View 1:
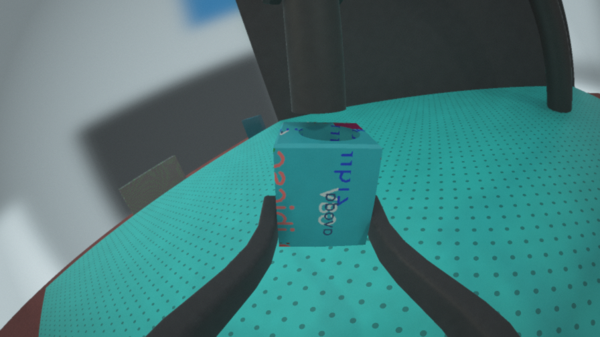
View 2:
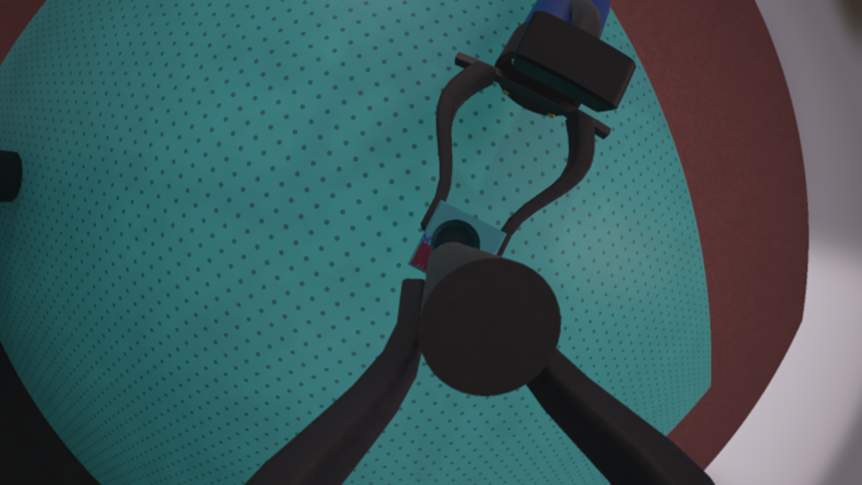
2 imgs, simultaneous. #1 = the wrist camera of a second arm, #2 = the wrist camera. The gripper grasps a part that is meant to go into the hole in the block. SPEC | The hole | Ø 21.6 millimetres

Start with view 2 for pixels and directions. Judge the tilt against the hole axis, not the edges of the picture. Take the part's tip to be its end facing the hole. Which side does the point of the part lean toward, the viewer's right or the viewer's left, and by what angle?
The viewer's left, 4°
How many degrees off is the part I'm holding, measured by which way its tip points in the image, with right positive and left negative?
-4°
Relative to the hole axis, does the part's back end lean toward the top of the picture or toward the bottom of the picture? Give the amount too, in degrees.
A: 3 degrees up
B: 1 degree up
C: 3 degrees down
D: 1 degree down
C
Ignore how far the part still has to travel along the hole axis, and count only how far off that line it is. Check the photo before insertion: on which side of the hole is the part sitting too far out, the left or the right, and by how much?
The left, 1.4 mm
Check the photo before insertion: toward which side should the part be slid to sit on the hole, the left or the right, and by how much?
The right, 1.4 mm
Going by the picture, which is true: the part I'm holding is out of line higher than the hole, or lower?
lower
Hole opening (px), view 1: (329, 132)
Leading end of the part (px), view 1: (318, 109)
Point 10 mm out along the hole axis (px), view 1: (330, 103)
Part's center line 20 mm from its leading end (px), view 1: (315, 56)
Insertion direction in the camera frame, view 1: [0.00, 0.91, 0.40]
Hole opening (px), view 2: (455, 244)
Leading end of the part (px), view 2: (452, 267)
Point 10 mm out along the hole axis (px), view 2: (455, 244)
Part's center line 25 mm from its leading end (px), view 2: (456, 274)
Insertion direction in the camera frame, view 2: [0.07, 0.02, 1.00]
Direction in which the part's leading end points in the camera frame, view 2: [0.00, -0.02, 1.00]
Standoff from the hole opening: 6.6 mm
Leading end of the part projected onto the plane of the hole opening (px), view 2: (452, 266)
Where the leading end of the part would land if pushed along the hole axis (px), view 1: (318, 126)
